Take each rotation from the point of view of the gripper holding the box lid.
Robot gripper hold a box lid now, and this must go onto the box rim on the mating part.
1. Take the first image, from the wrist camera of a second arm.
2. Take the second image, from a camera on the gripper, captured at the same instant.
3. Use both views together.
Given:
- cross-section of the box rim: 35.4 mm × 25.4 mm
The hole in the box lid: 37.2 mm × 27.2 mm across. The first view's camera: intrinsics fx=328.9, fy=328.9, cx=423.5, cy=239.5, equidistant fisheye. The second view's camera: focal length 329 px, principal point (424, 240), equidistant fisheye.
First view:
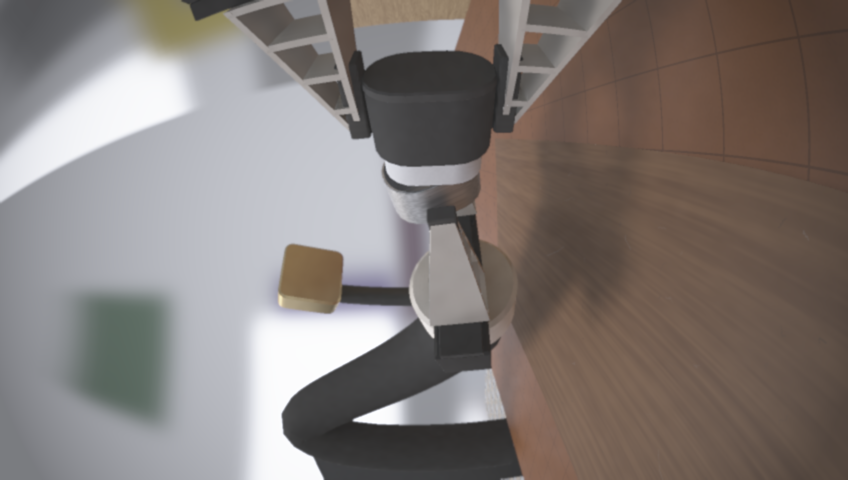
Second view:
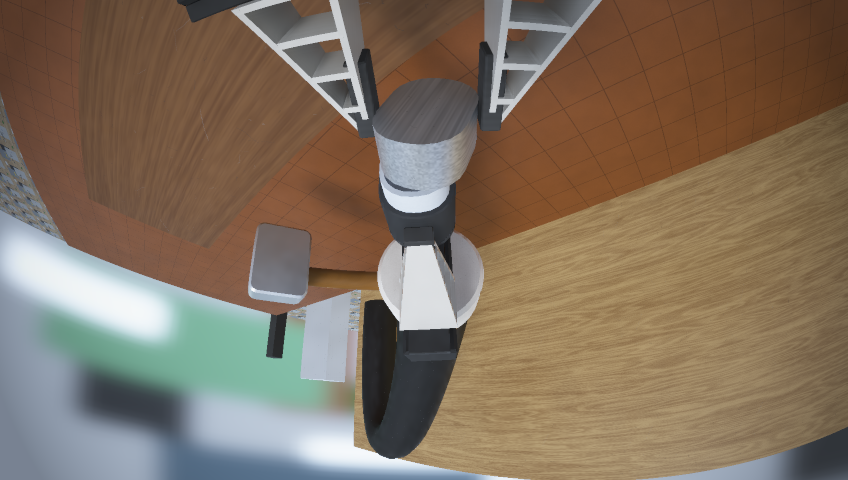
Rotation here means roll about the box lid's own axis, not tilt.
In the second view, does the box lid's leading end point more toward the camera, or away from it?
away
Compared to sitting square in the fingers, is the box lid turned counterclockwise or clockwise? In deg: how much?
22 degrees clockwise
